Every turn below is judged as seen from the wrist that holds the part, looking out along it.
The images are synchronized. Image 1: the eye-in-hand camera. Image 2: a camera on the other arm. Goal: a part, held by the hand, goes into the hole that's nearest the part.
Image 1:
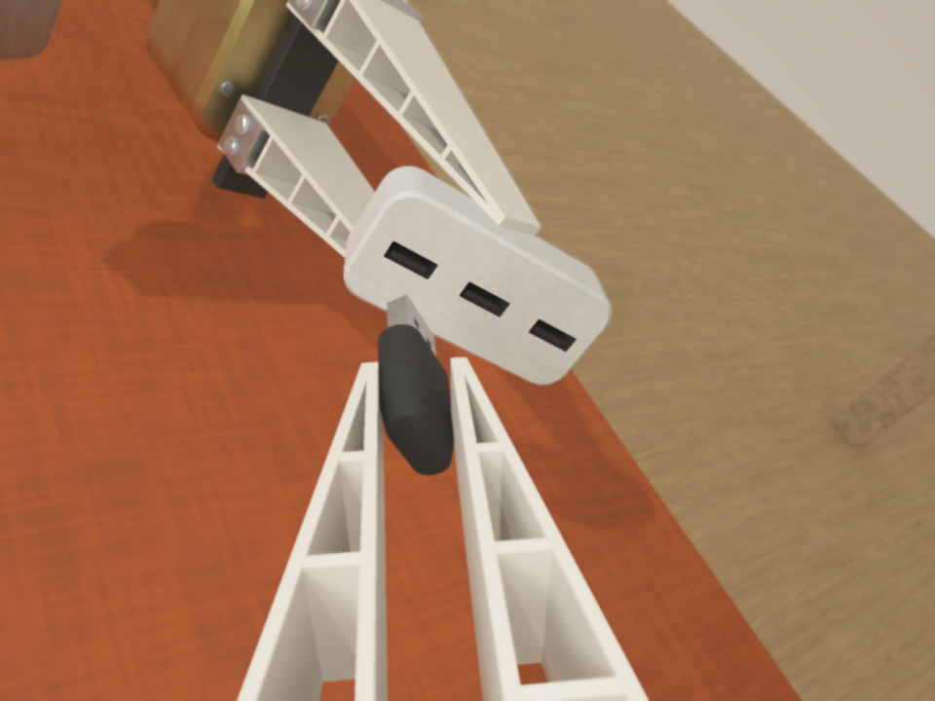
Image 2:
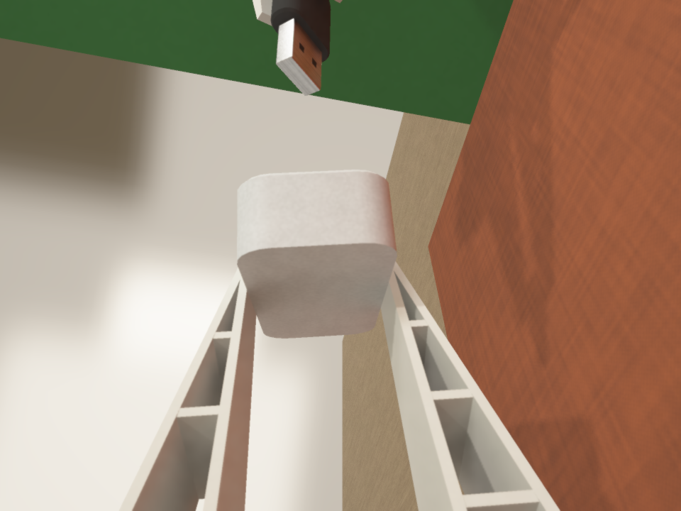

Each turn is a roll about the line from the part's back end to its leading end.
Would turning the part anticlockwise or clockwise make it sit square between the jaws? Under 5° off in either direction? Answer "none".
Clockwise
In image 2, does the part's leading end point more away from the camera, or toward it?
Toward
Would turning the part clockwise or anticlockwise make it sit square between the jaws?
Clockwise
